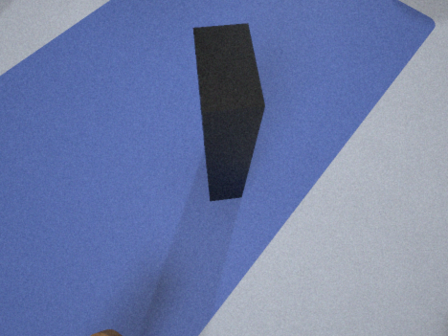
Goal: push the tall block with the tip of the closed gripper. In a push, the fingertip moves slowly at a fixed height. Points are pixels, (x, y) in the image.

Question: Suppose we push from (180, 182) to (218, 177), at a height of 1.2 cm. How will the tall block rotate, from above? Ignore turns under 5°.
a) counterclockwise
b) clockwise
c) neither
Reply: a
